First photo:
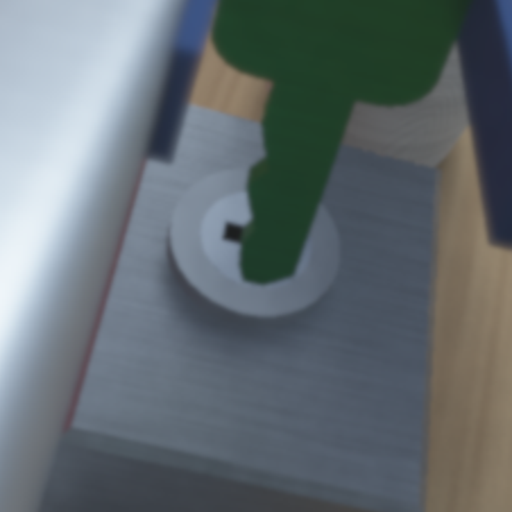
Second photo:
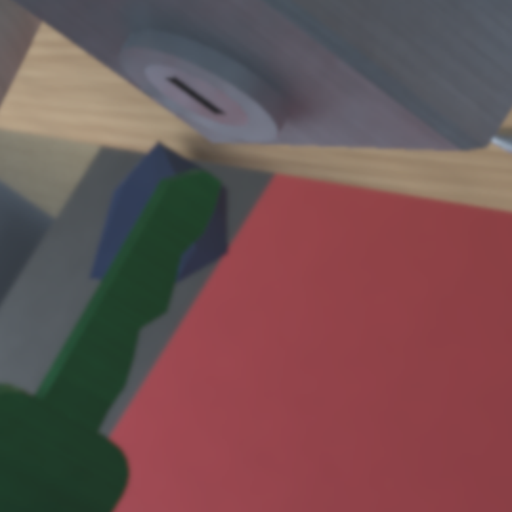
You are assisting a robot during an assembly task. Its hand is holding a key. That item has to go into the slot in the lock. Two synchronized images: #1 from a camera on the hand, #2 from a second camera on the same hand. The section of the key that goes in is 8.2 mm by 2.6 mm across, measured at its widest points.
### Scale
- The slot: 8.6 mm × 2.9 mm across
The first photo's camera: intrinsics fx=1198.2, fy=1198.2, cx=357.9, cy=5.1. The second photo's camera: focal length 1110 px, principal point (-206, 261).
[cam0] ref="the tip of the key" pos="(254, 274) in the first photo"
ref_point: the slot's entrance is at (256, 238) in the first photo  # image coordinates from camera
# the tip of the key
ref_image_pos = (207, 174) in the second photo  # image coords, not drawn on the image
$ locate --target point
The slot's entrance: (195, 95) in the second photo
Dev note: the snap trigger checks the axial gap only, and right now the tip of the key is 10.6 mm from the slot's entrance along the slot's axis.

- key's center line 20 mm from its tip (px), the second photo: (119, 324)
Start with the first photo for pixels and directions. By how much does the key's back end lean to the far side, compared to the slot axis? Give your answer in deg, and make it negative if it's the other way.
1
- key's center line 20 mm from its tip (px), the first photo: (290, 160)
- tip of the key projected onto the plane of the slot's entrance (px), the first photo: (234, 324)
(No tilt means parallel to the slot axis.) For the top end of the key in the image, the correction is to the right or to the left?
right
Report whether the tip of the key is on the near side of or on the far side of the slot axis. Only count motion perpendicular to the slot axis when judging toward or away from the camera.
near side
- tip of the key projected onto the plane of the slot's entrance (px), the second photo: (257, 96)
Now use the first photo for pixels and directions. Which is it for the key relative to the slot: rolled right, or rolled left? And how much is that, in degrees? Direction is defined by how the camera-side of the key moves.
0 degrees
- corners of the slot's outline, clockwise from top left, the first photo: (225, 221), (291, 237), (288, 256), (221, 239)
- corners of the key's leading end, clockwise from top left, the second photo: (193, 168), (205, 170), (222, 180), (210, 179)
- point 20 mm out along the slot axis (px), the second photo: (111, 230)
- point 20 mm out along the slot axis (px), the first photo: (295, 139)
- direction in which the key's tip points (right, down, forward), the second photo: [0.50, -0.87, -0.05]
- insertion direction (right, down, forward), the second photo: [0.53, -0.85, -0.02]
